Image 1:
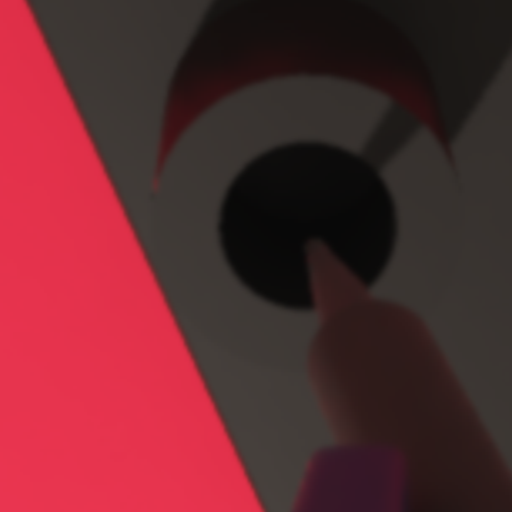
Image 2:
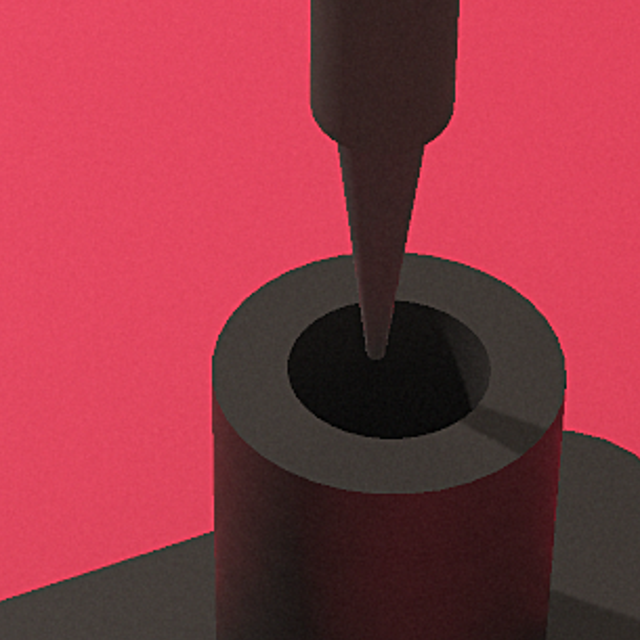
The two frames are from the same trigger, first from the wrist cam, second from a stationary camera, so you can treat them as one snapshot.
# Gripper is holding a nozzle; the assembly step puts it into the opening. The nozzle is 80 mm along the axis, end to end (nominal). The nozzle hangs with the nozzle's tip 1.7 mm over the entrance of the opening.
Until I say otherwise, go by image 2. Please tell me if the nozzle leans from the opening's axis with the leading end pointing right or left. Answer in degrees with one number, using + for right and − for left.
0

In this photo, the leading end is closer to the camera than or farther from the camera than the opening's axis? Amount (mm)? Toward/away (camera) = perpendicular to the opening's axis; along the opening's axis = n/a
0.4 mm closer

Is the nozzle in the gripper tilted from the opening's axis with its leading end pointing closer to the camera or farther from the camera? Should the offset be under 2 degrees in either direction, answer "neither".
farther

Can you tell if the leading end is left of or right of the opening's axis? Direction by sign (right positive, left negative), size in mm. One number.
-0.8

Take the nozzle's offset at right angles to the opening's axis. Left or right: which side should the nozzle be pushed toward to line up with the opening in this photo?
right
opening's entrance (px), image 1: (308, 227)
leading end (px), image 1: (314, 246)
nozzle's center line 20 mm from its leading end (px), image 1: (365, 347)
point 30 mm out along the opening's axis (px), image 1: (316, 380)
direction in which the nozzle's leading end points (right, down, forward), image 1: [-0.23, -0.36, 0.90]
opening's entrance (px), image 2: (389, 368)
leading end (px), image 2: (375, 352)
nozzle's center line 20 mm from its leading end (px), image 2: (381, 129)
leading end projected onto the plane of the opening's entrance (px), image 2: (375, 372)
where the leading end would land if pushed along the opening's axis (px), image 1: (313, 239)

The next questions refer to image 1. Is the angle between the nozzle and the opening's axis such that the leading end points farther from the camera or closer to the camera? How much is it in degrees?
1 degree closer

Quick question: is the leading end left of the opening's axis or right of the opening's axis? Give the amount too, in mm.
0.3 mm right
